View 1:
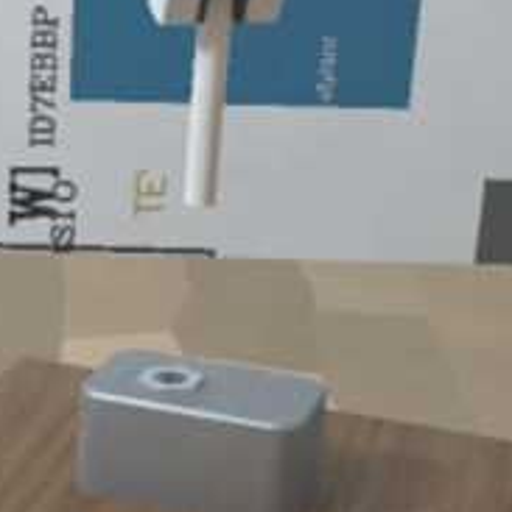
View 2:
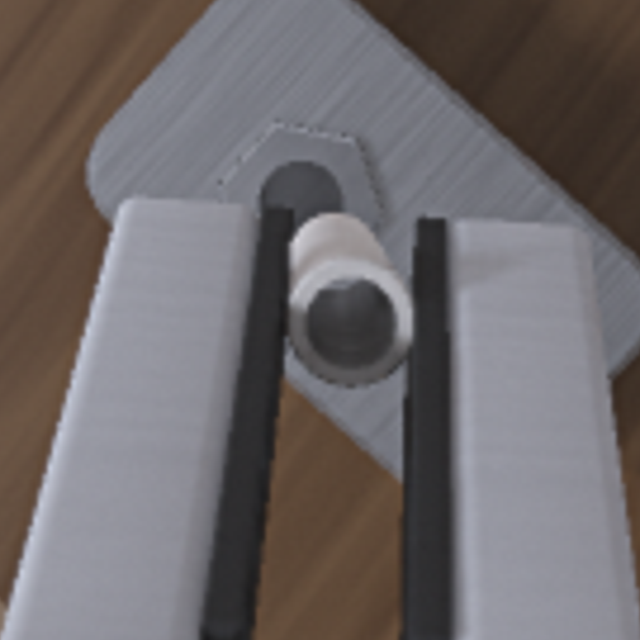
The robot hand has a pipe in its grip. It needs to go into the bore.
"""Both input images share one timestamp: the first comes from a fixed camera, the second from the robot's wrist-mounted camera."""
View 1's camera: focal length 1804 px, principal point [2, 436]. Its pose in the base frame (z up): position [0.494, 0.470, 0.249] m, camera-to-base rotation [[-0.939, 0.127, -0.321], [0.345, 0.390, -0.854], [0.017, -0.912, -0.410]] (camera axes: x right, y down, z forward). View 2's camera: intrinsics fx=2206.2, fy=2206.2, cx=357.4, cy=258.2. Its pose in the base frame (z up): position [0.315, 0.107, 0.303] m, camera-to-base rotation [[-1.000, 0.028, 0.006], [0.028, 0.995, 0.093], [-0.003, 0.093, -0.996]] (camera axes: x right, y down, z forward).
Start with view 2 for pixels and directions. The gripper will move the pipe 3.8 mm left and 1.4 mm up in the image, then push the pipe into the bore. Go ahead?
Yes. It's already straight, so go ahead.
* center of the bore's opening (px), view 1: [171, 377]
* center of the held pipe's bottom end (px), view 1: [199, 202]
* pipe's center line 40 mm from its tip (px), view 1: [214, 21]
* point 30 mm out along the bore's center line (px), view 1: [178, 254]
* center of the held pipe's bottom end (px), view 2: [334, 258]
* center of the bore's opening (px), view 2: [301, 203]
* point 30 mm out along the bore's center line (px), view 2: [290, 227]
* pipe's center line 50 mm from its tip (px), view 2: [350, 316]
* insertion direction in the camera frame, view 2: [0.00, -0.09, 1.00]
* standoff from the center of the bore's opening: 42.3 mm
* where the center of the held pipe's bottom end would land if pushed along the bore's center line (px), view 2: [340, 217]
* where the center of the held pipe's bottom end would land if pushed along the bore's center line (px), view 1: [188, 378]
